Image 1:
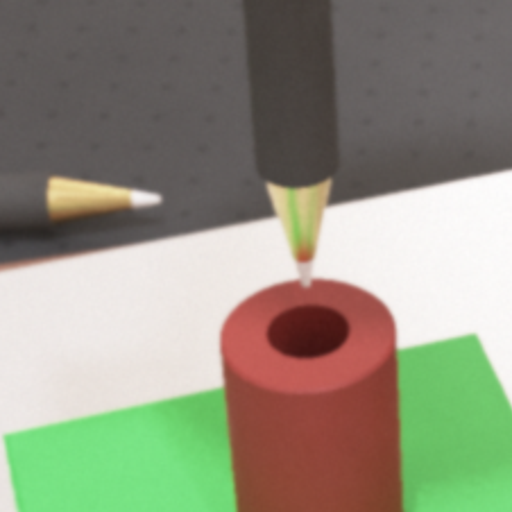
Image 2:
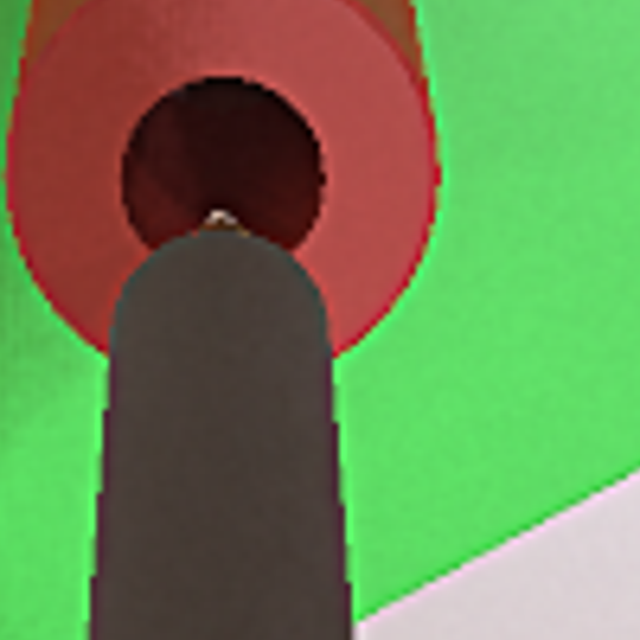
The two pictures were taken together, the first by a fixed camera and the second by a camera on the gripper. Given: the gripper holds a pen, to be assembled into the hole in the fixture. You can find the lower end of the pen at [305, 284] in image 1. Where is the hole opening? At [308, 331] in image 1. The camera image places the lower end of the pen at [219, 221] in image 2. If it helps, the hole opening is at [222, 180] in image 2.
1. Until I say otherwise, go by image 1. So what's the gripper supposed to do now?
It's lined up and straight, so push it straight in.
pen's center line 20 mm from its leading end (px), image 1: [296, 147]
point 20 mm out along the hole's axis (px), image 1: [299, 198]
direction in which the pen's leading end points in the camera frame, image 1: [-0.02, 0.81, 0.58]
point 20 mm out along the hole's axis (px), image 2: [223, 306]
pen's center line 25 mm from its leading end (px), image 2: [220, 394]
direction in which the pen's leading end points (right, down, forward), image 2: [0.00, -0.52, 0.85]
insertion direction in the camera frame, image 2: [0.00, -0.52, 0.85]
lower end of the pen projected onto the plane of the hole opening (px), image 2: [219, 179]
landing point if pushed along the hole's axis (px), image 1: [309, 330]
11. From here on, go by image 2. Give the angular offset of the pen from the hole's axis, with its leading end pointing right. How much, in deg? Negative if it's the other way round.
0
